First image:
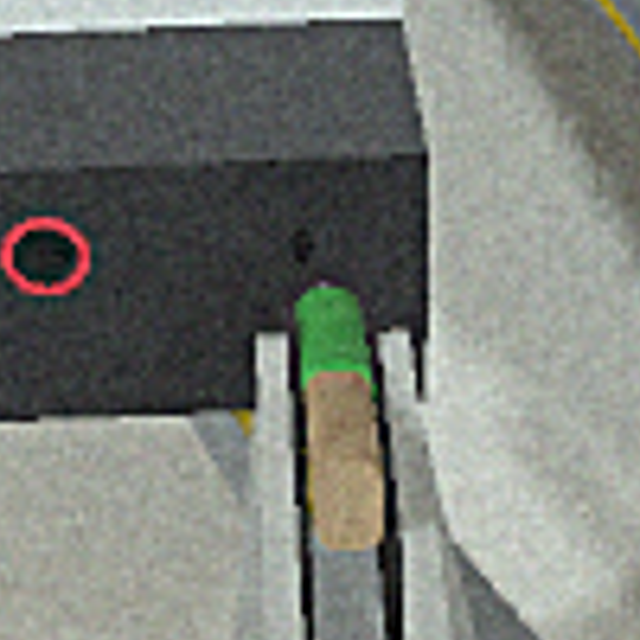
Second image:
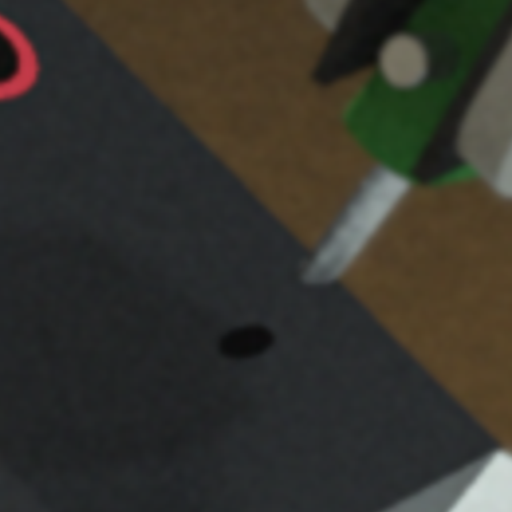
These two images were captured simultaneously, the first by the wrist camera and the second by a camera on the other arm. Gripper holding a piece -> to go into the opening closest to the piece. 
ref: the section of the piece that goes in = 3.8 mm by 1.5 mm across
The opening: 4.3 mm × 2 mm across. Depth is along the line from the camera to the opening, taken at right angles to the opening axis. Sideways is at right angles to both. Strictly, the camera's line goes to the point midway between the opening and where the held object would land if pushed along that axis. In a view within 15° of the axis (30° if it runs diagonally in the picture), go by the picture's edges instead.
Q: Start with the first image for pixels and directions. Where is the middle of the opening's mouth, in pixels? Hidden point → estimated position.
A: [302, 246]

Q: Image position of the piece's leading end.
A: [324, 298]

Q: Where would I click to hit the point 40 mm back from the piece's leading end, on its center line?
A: [349, 507]

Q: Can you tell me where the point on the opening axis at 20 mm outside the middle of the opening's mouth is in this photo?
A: [311, 363]

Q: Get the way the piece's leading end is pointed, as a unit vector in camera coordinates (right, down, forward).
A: [-0.09, -0.40, 0.91]

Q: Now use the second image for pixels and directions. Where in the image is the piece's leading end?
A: [317, 272]

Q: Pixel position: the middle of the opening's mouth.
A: [246, 341]

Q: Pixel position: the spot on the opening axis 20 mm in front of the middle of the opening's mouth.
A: [428, 61]

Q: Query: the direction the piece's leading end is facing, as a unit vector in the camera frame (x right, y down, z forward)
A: [-0.42, 0.66, 0.62]

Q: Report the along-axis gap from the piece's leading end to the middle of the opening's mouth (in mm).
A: 8 mm

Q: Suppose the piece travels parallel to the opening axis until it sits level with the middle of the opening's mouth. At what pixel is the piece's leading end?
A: [253, 370]

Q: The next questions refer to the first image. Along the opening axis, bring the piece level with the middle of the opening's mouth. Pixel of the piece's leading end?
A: [320, 256]

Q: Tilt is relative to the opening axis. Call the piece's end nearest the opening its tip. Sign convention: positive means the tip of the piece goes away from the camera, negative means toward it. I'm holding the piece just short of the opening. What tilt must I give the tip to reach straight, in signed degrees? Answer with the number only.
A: -9.1

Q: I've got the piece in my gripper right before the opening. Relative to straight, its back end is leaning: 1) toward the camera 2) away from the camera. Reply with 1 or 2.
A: 1

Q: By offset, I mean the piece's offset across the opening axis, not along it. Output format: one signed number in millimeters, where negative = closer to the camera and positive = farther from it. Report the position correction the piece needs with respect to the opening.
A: -1

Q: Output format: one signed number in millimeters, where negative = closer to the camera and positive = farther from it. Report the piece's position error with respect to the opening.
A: 1

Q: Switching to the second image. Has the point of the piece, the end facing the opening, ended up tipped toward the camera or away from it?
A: Toward the camera

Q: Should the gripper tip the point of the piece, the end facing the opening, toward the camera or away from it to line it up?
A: Away from it
